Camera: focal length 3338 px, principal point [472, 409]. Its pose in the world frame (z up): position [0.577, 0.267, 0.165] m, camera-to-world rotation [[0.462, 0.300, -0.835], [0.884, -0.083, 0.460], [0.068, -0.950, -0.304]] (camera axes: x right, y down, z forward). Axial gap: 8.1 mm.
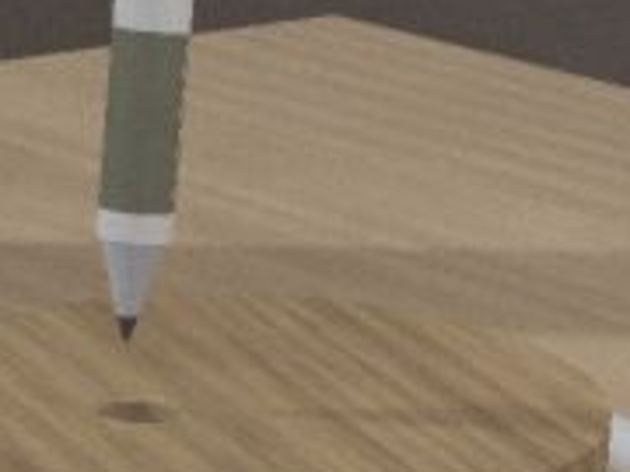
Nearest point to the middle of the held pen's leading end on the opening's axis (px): [140, 341]
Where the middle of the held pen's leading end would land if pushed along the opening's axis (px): [123, 406]

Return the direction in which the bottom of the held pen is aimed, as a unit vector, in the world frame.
[0.09, -0.09, -0.99]

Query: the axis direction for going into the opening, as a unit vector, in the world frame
[0.00, 0.00, -1.00]

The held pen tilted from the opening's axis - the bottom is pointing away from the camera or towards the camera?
Towards

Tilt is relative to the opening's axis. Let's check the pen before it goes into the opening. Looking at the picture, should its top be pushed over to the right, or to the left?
Left
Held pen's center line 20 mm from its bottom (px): [139, 168]
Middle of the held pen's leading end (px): [125, 340]

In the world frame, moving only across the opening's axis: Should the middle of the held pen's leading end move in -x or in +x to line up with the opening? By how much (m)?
0.0008 m +x
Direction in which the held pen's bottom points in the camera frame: [-0.10, 0.98, 0.18]
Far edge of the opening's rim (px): [138, 395]
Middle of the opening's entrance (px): [138, 407]

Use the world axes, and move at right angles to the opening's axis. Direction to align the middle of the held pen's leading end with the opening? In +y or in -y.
+y
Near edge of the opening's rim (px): [137, 420]
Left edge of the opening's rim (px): [96, 406]
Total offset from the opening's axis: 0.0018 m
